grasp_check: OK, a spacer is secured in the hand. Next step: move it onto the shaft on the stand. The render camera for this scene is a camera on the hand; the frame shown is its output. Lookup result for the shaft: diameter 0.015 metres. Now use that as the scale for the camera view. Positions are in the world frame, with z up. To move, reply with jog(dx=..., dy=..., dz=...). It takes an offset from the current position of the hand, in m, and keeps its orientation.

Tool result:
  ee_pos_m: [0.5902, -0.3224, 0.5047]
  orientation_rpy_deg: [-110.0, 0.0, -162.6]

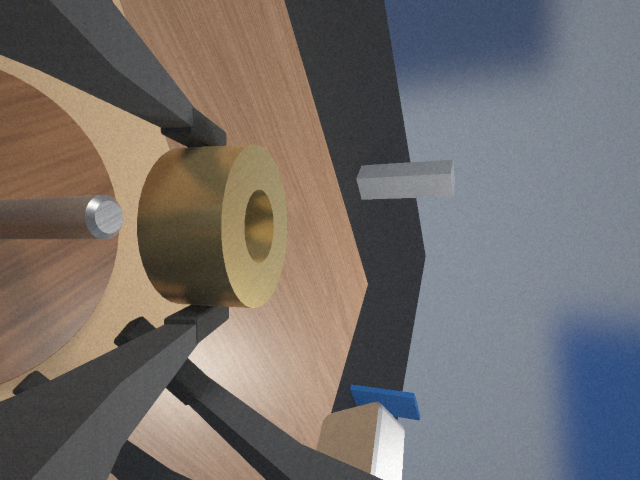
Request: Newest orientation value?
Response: [-110.0, 0.0, -162.6]
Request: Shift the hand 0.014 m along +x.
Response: jog(dx=0.0140, dy=0.0000, dz=0.0000)
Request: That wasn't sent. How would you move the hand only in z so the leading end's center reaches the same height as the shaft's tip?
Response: jog(dx=0.0000, dy=0.0000, dz=-0.0446)
